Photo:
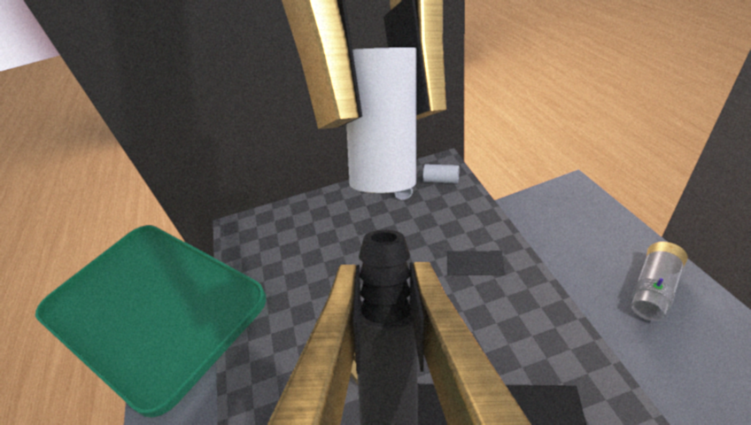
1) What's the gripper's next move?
It's lined up and straight, so guide it straight on.
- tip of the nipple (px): (384, 237)
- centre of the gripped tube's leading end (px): (382, 184)
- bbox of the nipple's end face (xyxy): [363, 229, 404, 245]
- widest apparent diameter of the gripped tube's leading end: 66 px
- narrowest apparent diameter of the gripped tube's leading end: 17 px
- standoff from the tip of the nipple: 18.1 mm
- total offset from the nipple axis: 0.0 mm
